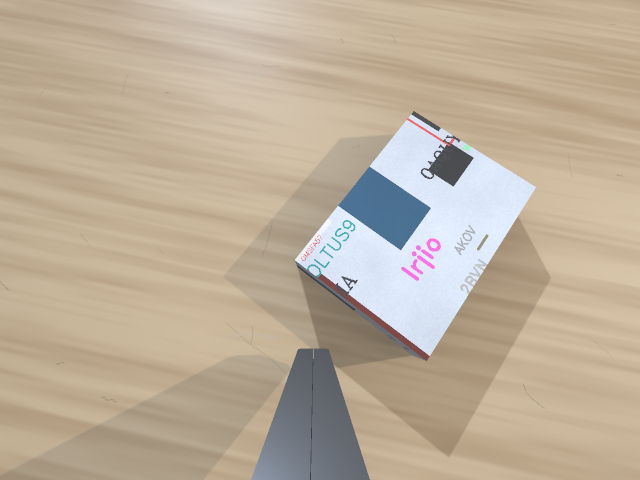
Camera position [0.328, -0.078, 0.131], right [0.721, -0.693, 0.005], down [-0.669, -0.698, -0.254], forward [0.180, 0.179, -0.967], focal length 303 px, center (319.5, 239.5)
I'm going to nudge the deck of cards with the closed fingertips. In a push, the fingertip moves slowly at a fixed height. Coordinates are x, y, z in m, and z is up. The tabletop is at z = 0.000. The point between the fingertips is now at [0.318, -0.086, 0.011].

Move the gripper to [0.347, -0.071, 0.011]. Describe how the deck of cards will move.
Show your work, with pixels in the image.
The push goes from [313, 355] to [339, 271].
In the image, it goes mostly up.
The center of mass is at [413, 228].
The push's line passes left of the center of mass.
Pushing up, left of the center of mass, turns it clockwise.
Answer: It slides, and turns clockwise by about 10° (seen from above).
